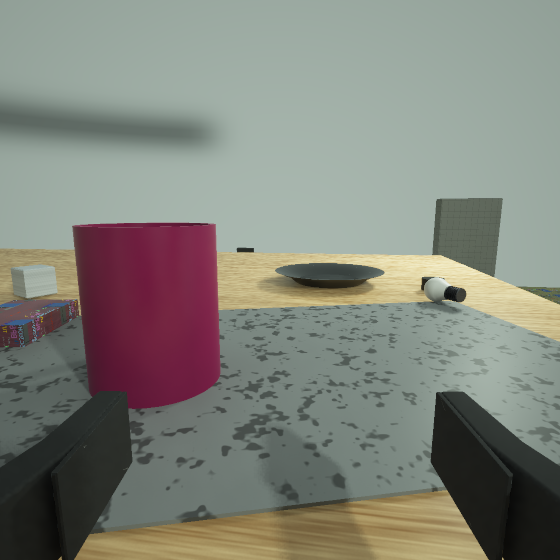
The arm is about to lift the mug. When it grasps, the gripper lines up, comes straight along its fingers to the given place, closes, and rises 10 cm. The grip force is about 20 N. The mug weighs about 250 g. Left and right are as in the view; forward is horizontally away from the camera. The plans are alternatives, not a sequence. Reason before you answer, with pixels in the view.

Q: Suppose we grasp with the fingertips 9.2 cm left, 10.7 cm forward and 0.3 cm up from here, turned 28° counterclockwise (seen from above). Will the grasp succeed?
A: Open fingertips: (31, 330) and (202, 309)
Their height above the table: 4.5 cm
Way in: a finger hits the mug at (209, 297).
Answer: No

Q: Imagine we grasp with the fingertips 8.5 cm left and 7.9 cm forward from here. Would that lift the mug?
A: Open fingertips: (26, 339) and (206, 339)
Their height above the table: 4.3 cm
Way in: clear.
Between the pads: nothing. They close 0.6 cm short of it.
Answer: No.
